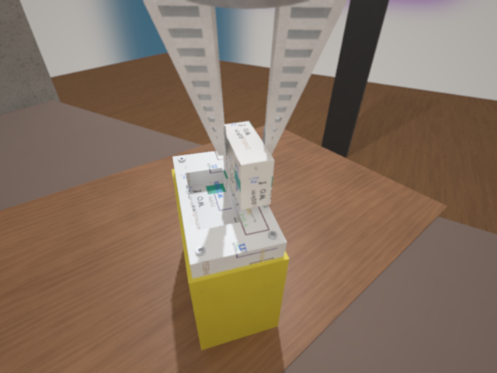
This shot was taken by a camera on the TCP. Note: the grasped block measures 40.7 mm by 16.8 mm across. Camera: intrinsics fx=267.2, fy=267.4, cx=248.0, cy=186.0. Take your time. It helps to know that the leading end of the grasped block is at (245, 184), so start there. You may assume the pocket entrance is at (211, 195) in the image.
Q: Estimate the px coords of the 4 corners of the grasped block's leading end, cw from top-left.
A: (223, 166), (248, 162), (270, 204), (241, 210)

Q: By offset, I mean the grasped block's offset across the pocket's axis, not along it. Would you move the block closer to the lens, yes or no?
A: Yes

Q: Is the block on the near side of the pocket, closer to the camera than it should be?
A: No

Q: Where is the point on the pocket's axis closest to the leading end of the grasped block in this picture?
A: (211, 193)

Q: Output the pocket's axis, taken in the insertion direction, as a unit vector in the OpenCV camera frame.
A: [-0.05, 0.75, 0.66]

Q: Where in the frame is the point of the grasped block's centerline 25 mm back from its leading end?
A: (245, 148)

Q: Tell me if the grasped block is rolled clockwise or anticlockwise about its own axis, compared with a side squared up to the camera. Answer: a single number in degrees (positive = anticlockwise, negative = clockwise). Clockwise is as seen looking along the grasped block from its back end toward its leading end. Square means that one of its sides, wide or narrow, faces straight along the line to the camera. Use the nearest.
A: 17

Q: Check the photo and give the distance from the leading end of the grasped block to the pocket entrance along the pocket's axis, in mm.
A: 1.2 mm

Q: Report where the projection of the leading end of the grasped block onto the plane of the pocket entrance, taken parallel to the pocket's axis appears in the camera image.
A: (245, 185)

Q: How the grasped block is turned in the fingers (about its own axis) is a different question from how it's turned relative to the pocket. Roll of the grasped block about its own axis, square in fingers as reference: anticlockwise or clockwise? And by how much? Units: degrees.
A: Anticlockwise, 17 deg
